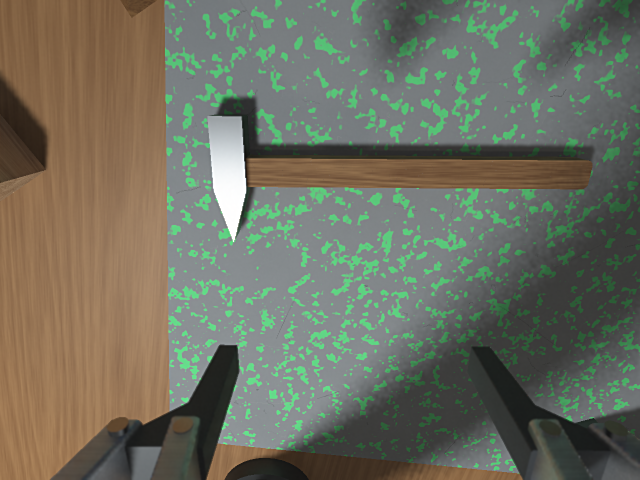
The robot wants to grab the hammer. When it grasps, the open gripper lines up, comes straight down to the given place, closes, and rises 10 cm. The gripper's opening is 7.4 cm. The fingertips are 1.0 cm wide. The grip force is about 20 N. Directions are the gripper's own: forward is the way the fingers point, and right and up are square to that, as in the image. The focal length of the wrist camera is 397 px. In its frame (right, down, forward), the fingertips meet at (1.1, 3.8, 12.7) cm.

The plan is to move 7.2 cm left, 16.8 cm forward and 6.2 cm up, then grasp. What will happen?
It's held firmly, and lifts cleanly.
